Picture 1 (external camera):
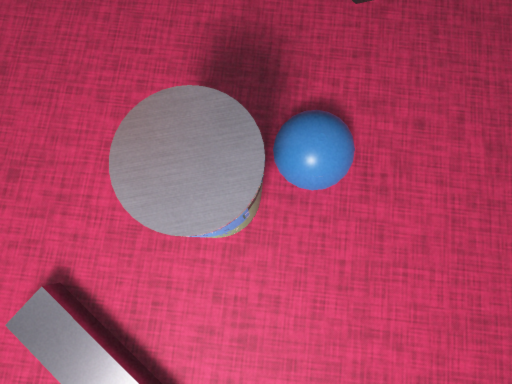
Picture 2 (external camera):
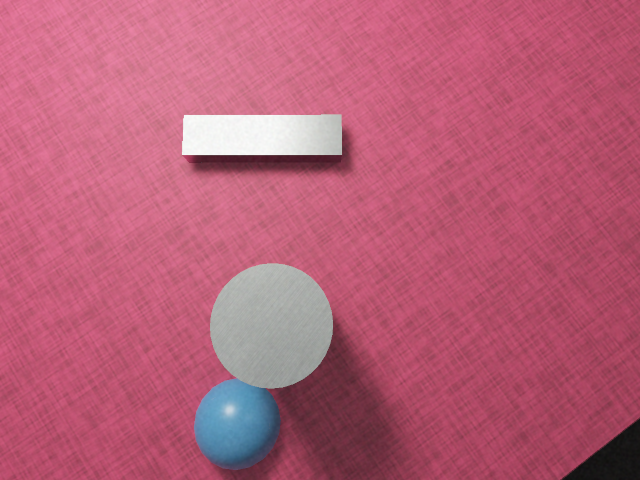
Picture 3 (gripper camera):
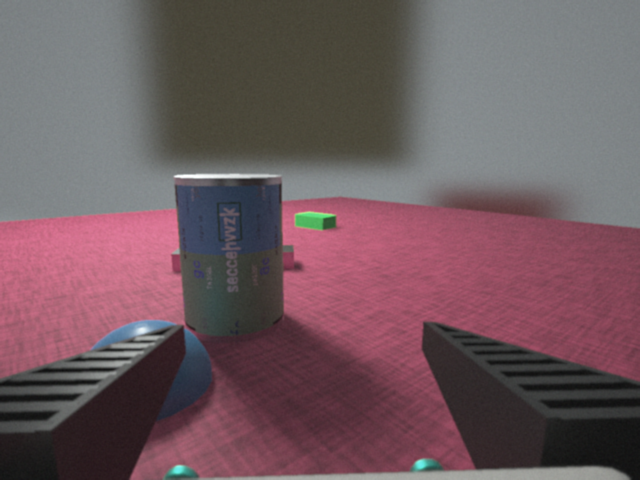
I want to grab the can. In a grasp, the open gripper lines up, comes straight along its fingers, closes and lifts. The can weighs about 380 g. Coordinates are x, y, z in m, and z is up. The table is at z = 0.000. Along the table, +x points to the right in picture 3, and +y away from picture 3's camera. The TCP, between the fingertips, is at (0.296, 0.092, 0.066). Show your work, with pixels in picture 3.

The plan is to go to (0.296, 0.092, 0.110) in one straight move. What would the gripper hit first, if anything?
Path of the gripper's tip: (305, 337) to (304, 196)
Height above the table: 0.066 m to 0.110 m
Nothing is in the way.
Answer: Nothing
